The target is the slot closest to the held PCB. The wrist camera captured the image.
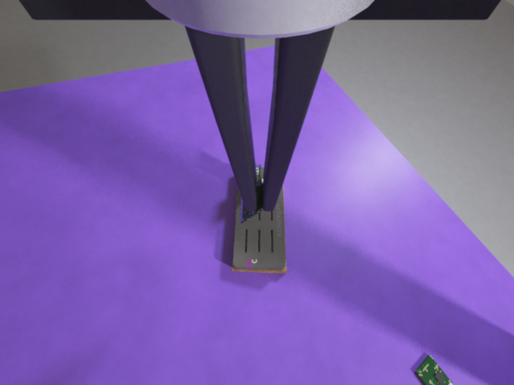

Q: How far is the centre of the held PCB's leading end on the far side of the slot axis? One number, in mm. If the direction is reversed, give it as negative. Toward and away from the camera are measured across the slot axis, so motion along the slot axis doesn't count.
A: 0
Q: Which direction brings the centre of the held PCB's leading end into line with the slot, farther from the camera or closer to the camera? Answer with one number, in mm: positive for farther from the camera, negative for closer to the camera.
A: 0
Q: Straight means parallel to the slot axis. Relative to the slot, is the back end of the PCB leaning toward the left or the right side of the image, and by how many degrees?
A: Toward the right side, 31 degrees
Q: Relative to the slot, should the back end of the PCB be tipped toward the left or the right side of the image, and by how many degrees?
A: Toward the left side, 31 degrees
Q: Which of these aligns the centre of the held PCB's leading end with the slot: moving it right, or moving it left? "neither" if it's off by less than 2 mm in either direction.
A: neither
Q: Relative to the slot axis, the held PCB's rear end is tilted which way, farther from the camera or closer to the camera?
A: Closer
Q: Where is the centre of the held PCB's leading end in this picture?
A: [241, 208]
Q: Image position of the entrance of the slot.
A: [246, 240]
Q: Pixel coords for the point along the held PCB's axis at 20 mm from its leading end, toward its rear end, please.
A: [253, 199]
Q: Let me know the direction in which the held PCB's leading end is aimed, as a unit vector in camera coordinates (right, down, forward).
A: [-0.53, 0.38, 0.76]
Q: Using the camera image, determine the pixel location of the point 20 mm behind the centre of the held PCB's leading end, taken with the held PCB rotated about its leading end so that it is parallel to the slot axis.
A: [239, 197]
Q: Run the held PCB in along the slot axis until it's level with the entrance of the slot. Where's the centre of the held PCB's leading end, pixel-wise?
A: [246, 240]
